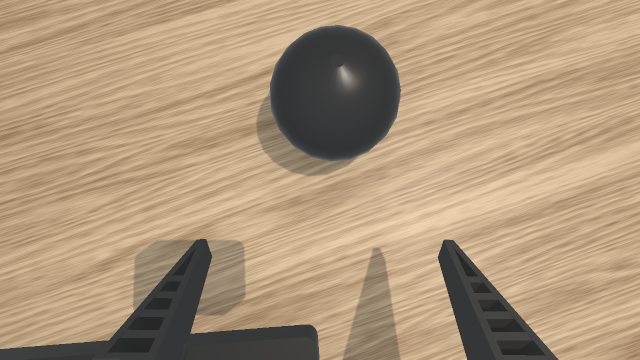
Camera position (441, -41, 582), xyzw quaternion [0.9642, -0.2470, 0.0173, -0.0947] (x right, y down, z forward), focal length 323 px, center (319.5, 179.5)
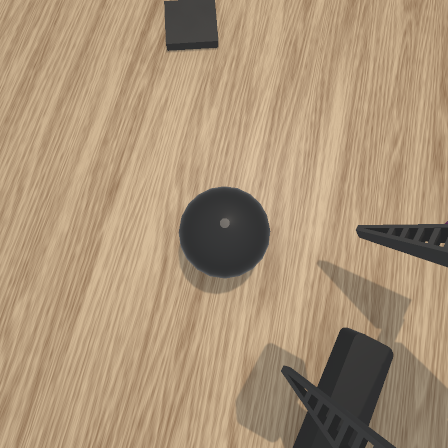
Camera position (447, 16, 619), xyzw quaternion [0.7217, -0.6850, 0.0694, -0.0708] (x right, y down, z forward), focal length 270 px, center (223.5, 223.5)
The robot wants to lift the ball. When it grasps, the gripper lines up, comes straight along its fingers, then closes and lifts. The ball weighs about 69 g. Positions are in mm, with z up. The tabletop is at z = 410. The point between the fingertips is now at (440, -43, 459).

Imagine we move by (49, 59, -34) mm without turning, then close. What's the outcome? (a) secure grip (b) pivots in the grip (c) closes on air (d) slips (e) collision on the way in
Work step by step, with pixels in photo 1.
Open fingertips: (269, 99) and (434, 98)
Their height above the table: 15 mm
Way in: clear.
The fingers overlap it by 44 mm from their tips.
Width at the pads: 60 mm
Once gripped, the pads press on it about 5° from head-on.
Weight: about 69 g
Center of mass: (334, 96)
The pads can hold that.
Answer: a
